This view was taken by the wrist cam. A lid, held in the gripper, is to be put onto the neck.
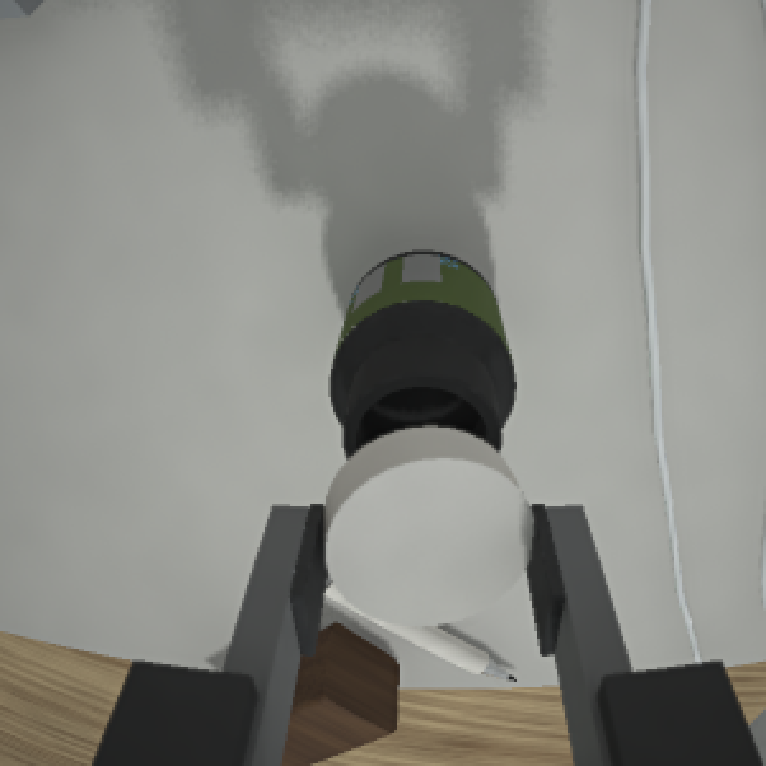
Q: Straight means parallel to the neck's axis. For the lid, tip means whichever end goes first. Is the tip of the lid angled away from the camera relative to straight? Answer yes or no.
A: yes
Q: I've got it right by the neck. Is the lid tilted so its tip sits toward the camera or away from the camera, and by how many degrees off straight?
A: Tip away from the camera, 7.3°
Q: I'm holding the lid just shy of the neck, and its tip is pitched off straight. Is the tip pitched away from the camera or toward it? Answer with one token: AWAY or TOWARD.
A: AWAY
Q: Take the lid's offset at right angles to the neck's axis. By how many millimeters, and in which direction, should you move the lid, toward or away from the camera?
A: 4.5 mm toward the camera
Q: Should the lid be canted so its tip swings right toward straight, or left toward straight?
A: Right
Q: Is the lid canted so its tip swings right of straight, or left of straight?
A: Left
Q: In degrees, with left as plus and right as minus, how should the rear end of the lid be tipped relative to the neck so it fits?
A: +8.7°
